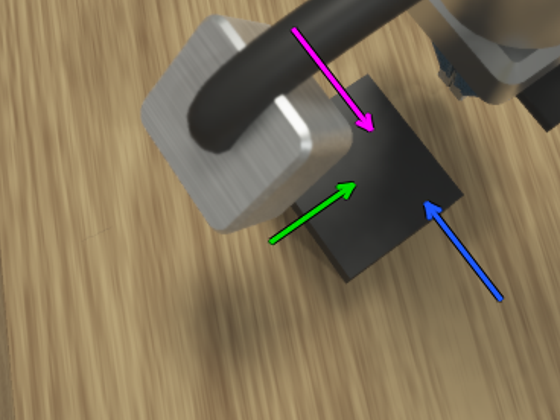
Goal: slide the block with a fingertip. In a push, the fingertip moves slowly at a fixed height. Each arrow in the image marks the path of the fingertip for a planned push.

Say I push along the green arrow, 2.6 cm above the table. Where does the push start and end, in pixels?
From (271, 241) to (352, 185)

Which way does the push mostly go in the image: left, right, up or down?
right

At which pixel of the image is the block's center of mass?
(356, 182)

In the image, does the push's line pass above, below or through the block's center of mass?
Through it

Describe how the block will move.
It slides along with almost no turn.
